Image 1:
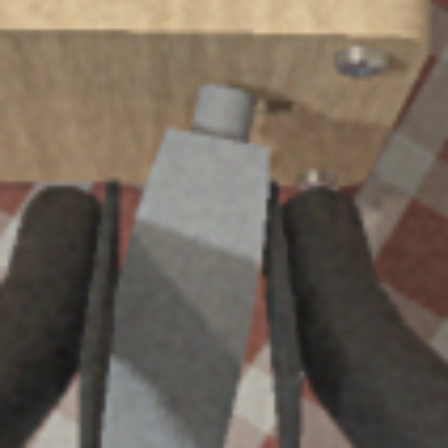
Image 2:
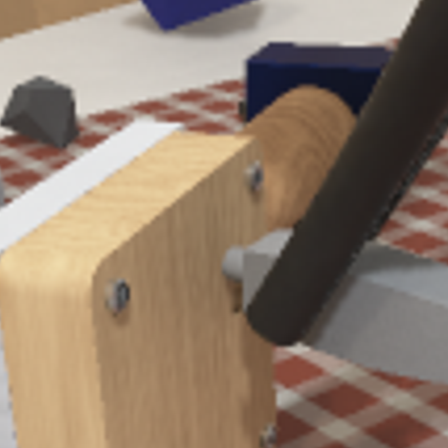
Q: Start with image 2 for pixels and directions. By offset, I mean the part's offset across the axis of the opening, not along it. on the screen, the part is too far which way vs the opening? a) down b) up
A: b
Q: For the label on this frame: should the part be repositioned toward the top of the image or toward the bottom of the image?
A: Bottom
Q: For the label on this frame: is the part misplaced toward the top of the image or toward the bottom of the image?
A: Top
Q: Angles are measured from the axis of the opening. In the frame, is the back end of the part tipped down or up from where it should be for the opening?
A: down
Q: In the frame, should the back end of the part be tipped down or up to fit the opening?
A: up
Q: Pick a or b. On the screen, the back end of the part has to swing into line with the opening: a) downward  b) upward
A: b
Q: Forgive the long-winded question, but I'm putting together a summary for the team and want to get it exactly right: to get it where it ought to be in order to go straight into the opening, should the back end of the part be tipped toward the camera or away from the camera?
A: Away
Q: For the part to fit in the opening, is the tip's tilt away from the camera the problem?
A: Yes
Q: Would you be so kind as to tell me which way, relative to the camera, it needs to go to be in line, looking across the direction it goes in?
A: Away from the camera
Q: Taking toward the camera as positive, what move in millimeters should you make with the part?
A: -6.6 mm
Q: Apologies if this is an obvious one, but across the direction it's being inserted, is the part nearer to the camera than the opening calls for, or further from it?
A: nearer
